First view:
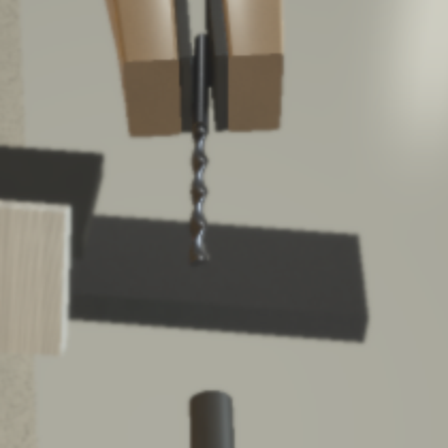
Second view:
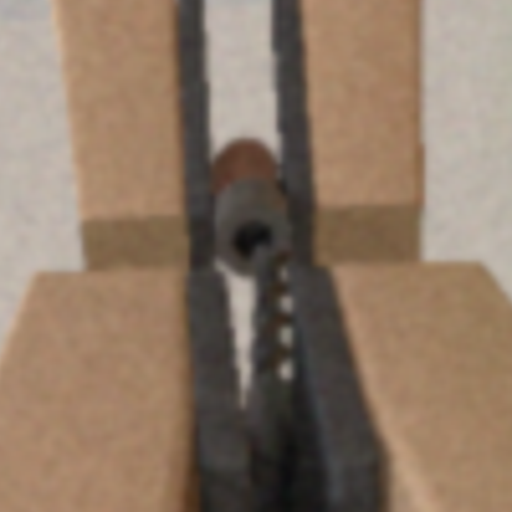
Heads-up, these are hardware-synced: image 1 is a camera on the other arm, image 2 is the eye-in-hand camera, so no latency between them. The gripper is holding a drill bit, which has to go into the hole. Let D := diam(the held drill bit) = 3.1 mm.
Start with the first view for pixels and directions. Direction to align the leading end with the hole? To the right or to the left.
right
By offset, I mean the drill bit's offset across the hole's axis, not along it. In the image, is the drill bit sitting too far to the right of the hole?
No
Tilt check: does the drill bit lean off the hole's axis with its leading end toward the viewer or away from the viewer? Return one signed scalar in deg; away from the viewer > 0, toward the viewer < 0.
-6
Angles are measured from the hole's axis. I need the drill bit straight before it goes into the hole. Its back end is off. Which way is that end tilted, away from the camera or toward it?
Away from the camera.
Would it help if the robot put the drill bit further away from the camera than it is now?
Yes
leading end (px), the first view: (198,262)
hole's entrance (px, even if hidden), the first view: (210,401)
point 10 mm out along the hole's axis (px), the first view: (208,347)
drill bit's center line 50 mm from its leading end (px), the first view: (201,71)
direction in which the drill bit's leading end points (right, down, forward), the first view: [-0.03, 0.81, -0.59]
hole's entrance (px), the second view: (253,241)
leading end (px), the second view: (275,255)
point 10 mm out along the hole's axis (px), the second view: (256,260)
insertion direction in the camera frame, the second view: [0.02, -0.15, 0.99]
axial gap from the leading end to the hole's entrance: 24.5 mm
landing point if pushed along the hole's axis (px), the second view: (267,207)
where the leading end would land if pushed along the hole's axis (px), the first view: (202,392)
